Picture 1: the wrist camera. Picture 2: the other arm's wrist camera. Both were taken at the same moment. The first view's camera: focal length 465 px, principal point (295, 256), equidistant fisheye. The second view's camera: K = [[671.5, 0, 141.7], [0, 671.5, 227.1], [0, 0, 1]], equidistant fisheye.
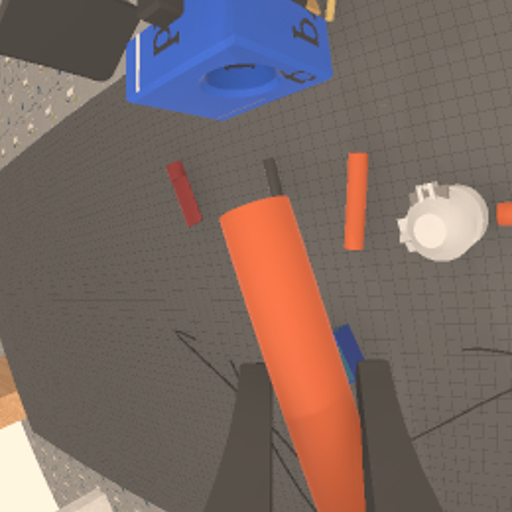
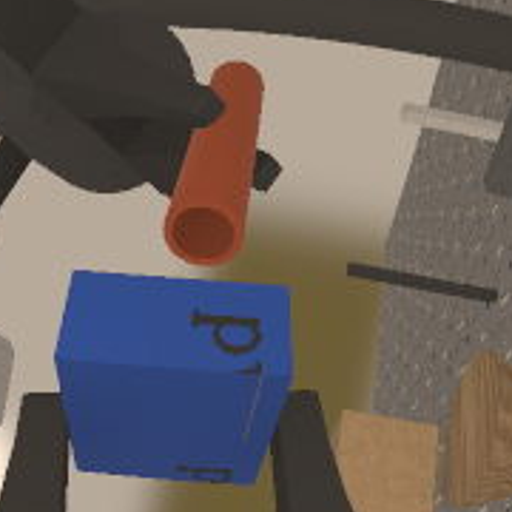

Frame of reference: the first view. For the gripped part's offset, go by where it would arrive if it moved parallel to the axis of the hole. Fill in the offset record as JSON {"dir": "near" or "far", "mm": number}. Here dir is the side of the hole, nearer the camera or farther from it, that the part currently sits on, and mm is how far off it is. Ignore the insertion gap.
{"dir": "far", "mm": 5}
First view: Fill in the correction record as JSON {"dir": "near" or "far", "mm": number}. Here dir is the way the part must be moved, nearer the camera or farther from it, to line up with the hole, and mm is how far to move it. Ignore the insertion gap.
{"dir": "near", "mm": 5}
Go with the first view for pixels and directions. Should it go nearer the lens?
Yes
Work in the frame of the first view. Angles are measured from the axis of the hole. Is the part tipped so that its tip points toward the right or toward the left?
Its tip points toward the left.
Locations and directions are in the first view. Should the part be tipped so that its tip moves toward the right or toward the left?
Its tip should move toward the right.
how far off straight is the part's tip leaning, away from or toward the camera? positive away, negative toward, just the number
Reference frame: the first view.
+3°
